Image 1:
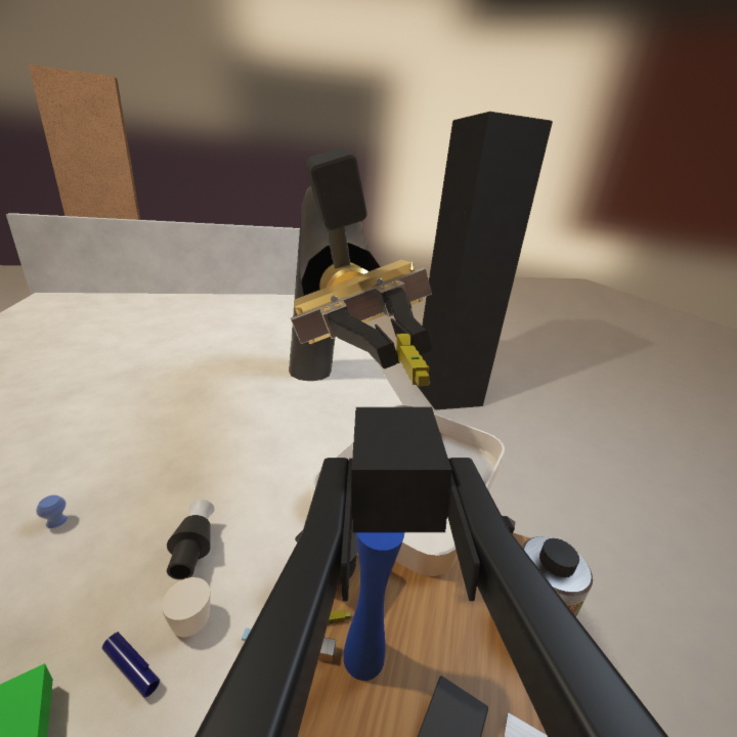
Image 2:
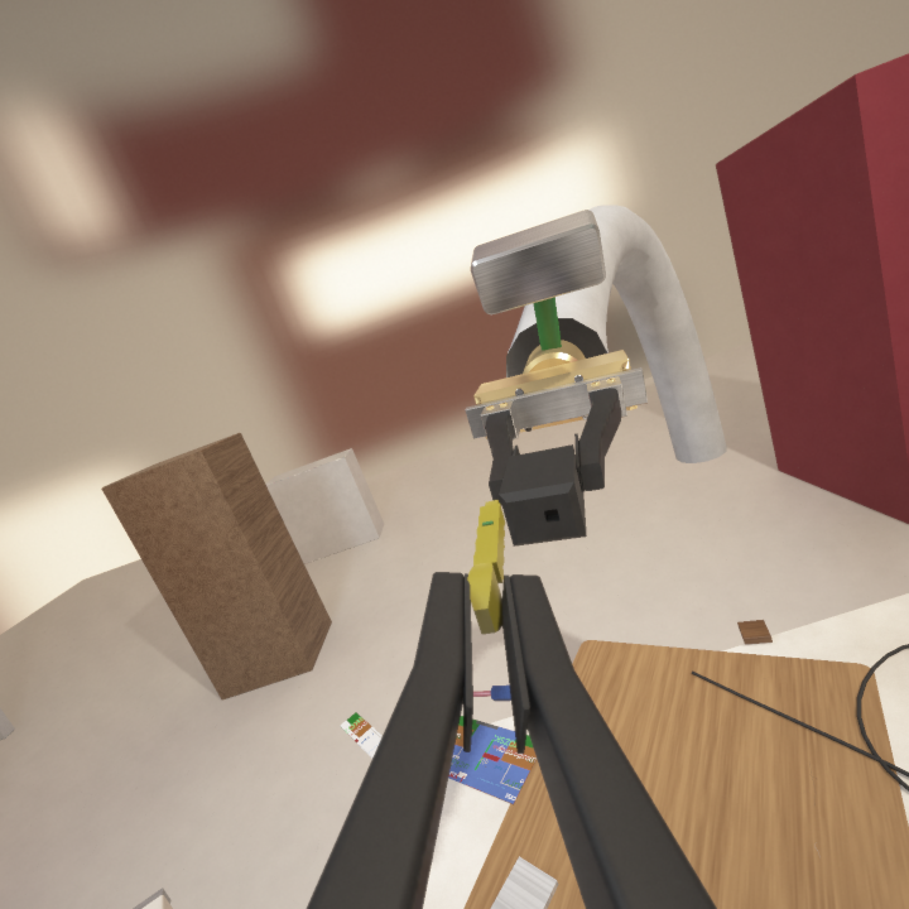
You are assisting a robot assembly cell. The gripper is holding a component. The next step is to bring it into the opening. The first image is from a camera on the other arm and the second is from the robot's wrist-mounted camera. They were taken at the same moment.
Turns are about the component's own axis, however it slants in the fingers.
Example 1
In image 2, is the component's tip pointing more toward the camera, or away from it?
away
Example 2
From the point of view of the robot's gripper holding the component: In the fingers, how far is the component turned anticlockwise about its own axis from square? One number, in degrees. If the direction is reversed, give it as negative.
17.6
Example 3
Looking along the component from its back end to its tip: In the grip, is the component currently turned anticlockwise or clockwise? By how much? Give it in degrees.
17.6° anticlockwise
